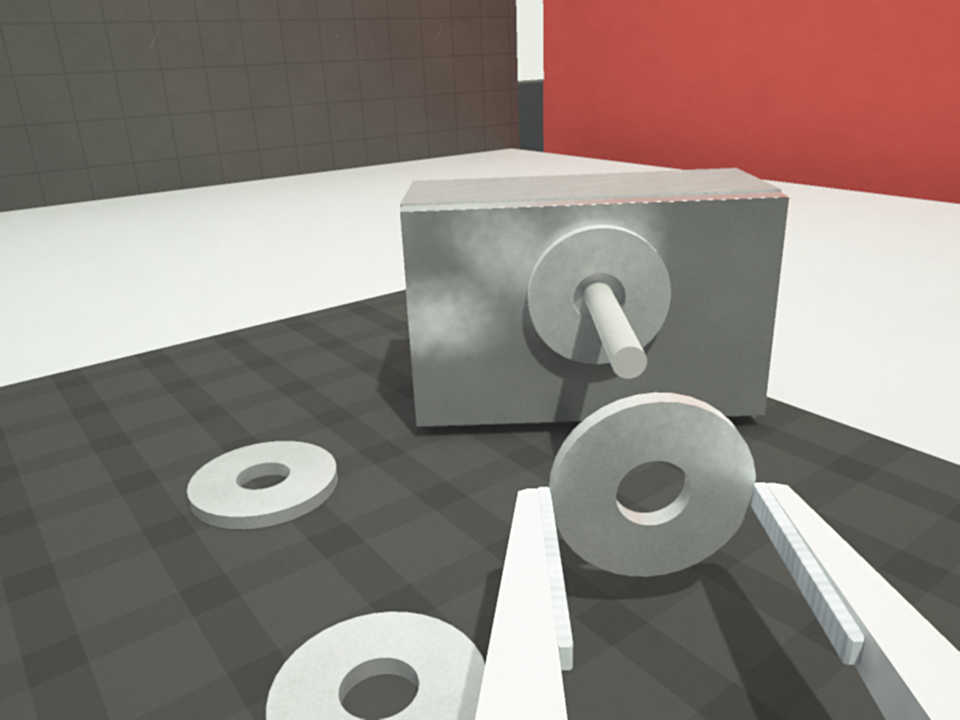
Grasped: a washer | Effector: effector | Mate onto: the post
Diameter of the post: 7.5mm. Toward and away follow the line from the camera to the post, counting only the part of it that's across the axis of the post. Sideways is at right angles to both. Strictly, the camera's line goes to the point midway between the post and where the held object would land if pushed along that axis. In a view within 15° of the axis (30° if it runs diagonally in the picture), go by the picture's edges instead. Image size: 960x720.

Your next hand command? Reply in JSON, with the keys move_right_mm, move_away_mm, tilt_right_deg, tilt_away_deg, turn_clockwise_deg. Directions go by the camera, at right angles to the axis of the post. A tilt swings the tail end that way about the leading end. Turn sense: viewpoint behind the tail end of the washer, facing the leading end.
{"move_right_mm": 5.8, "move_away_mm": -14.0, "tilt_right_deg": -2, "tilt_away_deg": -2, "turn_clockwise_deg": 0}

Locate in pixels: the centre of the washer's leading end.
(648, 482)

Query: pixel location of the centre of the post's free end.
(629, 362)

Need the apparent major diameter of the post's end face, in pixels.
35 px

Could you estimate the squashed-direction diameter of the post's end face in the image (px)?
32 px

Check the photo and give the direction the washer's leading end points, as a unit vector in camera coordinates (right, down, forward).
[-0.04, -0.39, 0.92]

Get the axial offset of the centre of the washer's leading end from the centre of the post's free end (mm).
24.2 mm

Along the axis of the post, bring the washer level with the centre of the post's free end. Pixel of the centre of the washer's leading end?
(626, 425)

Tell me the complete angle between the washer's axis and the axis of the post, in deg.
3°
